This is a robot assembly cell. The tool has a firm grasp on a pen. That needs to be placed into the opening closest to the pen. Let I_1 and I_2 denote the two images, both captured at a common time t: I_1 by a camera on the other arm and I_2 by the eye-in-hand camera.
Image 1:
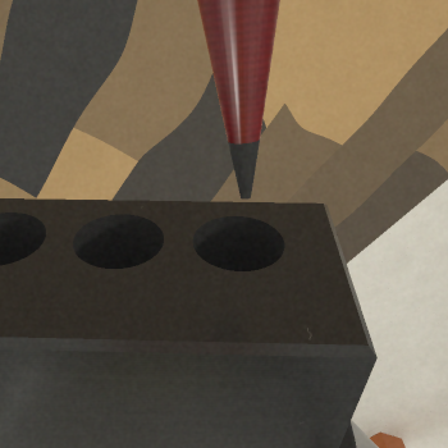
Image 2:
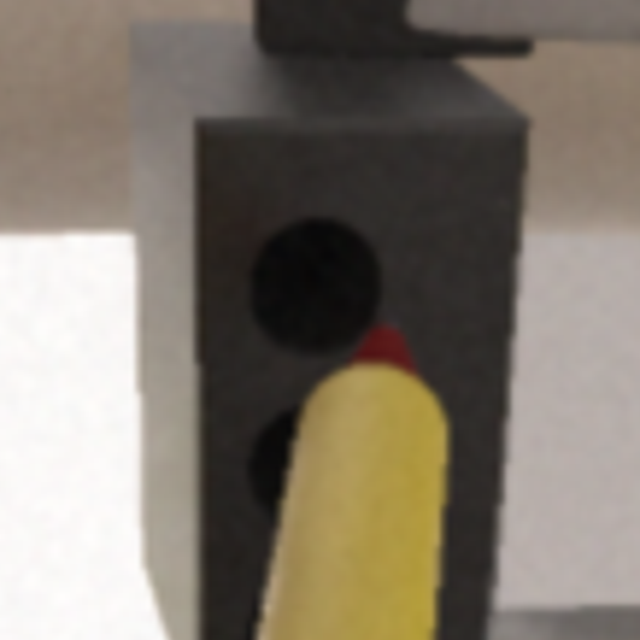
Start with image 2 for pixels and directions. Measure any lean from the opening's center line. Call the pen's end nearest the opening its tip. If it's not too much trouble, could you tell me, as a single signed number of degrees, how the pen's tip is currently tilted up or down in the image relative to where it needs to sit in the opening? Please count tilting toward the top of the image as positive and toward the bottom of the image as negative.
+5.5°
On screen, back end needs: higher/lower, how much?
Higher, 5.5°
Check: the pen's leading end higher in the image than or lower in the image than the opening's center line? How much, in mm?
Lower, 0.3 mm
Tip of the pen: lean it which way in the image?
Left
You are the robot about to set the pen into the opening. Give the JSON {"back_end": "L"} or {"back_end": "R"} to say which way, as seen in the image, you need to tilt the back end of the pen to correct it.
{"back_end": "R"}
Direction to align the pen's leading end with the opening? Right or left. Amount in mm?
Left, 4.0 mm
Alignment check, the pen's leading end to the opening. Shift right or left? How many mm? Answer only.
Left, 4.0 mm
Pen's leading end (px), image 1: (245, 197)
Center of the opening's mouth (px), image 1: (238, 241)
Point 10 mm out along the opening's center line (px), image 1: (246, 160)
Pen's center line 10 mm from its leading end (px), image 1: (241, 84)
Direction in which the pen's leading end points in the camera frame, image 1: [0.10, 0.86, 0.50]
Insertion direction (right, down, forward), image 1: [0.00, 0.72, 0.70]
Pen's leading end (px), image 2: (388, 319)
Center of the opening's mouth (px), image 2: (315, 289)
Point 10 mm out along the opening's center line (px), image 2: (339, 324)
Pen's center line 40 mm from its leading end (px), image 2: (356, 563)
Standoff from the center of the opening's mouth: 8.2 mm
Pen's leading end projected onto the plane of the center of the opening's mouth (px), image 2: (367, 290)
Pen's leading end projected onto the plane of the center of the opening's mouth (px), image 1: (238, 264)
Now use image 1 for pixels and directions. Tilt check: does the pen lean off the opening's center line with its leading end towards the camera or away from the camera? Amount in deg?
Towards, 13.2°
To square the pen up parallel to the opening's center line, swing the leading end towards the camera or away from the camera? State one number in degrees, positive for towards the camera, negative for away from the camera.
-13.2
